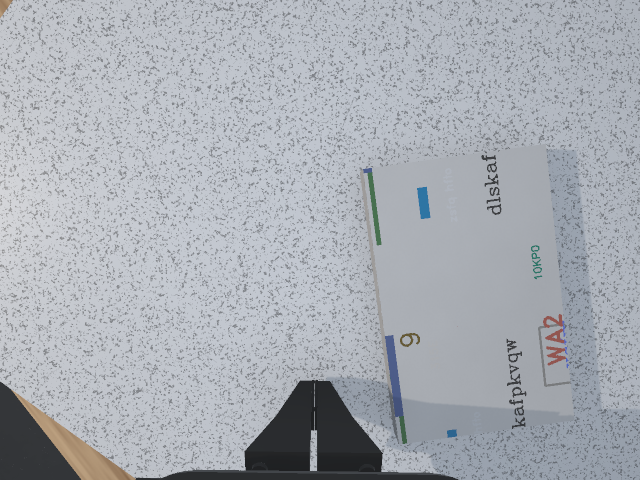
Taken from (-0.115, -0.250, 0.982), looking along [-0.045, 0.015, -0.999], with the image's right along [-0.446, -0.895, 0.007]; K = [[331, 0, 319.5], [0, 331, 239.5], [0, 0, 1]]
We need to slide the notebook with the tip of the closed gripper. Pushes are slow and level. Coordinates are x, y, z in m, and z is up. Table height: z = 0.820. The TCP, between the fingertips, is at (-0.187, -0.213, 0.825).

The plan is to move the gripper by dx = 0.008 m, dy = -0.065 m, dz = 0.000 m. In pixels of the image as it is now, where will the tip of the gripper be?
(428, 317)

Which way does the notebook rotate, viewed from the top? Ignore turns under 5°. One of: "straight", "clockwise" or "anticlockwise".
straight

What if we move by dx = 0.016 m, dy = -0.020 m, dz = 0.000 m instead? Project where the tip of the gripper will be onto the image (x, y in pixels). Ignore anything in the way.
(336, 344)
